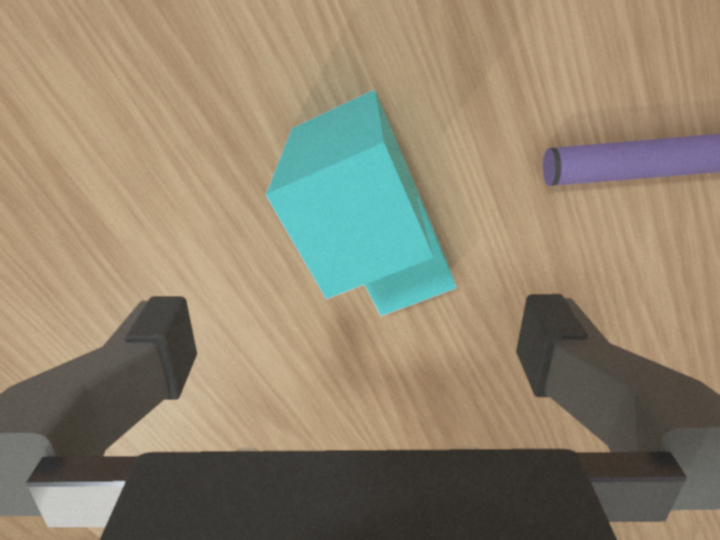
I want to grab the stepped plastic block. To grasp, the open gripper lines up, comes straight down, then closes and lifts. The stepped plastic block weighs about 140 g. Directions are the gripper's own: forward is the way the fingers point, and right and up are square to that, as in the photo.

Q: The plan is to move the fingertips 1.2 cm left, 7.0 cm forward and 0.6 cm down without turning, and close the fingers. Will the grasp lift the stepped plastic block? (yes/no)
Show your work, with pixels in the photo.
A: Open fingertips: (212, 226) and (432, 225)
Their height above the table: 4.7 cm
Way in: clear.
The fingers overlap it by 2.8 cm from their tips.
Width at the pads: 4.4 cm
Once gripped, the pads press on it about 15° from head-on.
Weight: about 140 g
Center of mass: (364, 200), 0.3 cm horizontally from the middle of where it's gripped
The pads can hold that.
Answer: yes

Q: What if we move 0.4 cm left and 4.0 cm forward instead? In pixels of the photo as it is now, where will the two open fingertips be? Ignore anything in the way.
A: (214, 250) and (472, 249)

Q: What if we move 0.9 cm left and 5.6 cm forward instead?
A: (210, 228) and (448, 227)
